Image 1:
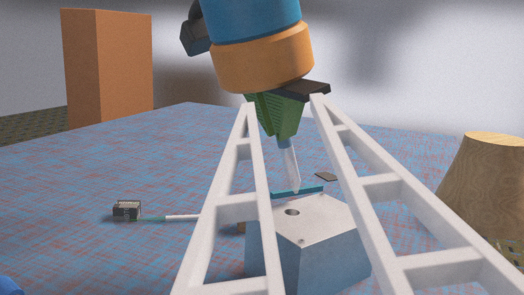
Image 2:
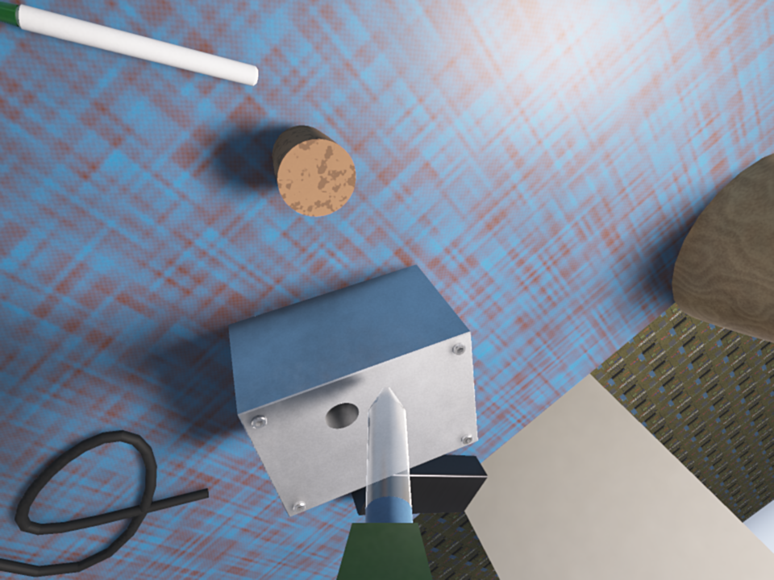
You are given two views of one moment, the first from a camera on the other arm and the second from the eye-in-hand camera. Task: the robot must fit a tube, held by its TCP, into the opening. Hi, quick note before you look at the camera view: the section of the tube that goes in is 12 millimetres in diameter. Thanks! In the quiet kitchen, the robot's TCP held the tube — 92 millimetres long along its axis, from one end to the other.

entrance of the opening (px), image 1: (291, 212)
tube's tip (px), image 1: (296, 192)
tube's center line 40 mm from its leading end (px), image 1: (286, 151)
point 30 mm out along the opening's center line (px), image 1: (294, 177)
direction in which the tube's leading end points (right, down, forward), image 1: [0.23, 0.89, 0.38]
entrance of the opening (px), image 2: (342, 416)
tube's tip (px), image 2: (386, 390)
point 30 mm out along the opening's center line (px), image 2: (365, 483)
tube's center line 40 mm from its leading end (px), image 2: (388, 492)
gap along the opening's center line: 9 mm
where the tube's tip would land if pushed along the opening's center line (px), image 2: (378, 374)
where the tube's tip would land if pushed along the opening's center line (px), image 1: (295, 202)

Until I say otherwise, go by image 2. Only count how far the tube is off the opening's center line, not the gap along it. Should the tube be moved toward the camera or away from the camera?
away from the camera

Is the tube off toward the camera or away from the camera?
toward the camera

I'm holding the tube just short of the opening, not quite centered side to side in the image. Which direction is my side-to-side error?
Rightward.

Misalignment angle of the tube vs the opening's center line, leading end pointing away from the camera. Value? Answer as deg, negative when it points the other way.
6

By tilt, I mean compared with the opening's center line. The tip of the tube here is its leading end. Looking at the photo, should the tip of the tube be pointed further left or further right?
It should be pointed further left.

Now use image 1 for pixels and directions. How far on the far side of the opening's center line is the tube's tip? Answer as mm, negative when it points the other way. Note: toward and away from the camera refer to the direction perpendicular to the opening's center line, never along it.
22
